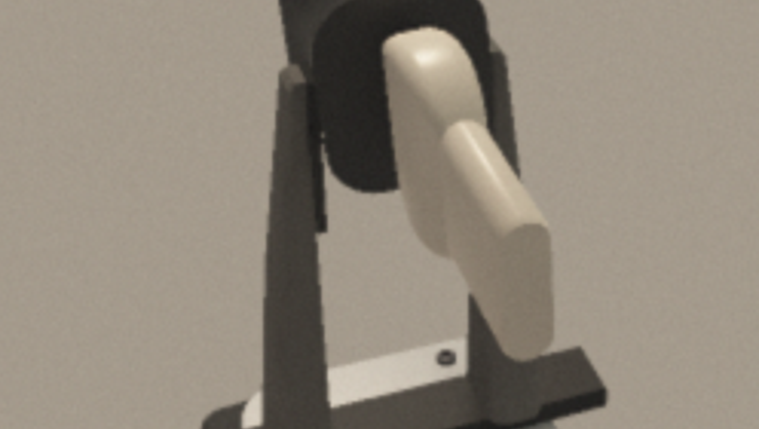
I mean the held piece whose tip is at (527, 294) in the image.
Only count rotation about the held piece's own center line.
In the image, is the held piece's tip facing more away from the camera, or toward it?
toward
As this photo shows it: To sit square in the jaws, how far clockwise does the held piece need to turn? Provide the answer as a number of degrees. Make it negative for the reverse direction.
4
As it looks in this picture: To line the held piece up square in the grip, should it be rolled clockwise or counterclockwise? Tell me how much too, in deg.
4° clockwise
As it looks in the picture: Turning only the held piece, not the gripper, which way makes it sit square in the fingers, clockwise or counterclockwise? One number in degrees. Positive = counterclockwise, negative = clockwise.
-4
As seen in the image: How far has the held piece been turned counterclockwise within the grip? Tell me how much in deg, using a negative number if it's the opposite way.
4
